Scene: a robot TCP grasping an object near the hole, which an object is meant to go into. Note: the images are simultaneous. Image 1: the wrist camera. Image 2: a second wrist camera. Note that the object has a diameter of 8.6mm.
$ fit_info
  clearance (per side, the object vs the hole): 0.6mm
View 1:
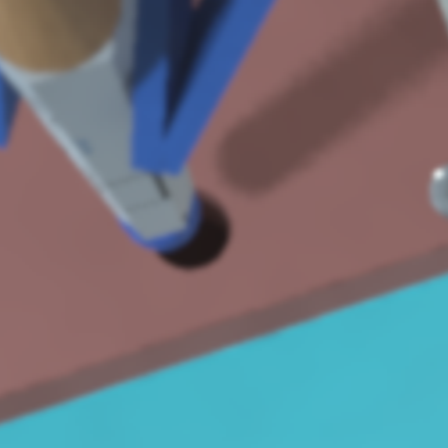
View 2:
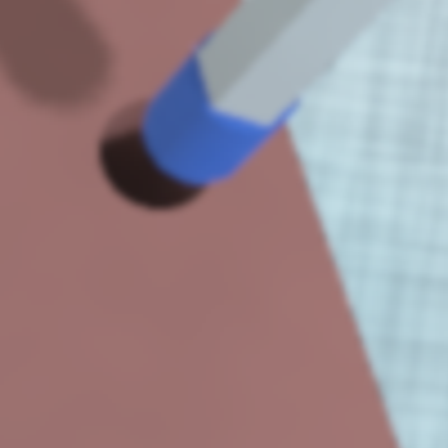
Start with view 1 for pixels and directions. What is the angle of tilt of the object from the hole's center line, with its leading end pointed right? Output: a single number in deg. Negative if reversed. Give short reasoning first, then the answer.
Leading end at (161, 212)
50 mm back along its center line: (131, 156)
If it were straight, that would be at (127, 137)
The difference has a component of 3.2 px right
At about 11.94 px/mm, that's 3.2 / 11.94 = 0.3 mm
Its rear end leans asin(0.3 / 50) = 0° that way
Answer: 0
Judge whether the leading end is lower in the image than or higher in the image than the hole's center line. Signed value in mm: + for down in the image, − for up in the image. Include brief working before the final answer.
Leading end at (161, 212), hole at (189, 228)
Gap along the axis ≈ 11.8 mm
Pushed straight in, it lands at (166, 225)
Its miss has a component of 3.7 px up in the image
Scale that way ≈ 8.48 px/mm
Offset = 3.7 / 8.48 = 0.4 mm
Answer: -0.4
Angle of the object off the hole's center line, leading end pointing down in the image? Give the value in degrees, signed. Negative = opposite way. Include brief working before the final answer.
Leading end at (161, 212)
50 mm back along its center line: (131, 156)
If it were straight, that would be at (127, 137)
The difference has a component of 18.8 px down in the image
At about 11.86 px/mm, that's 18.8 / 11.86 = 1.6 mm
Its rear end leans asin(1.6 / 50) = 2° that way, so its leading end points up in the image
Answer: -2
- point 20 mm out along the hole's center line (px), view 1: (182, 206)
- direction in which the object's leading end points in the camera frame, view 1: [0.09, 0.04, 1.00]
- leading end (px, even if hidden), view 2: (194, 134)
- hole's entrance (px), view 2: (158, 153)
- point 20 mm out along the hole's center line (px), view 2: (232, 63)
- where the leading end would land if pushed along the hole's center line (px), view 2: (152, 184)
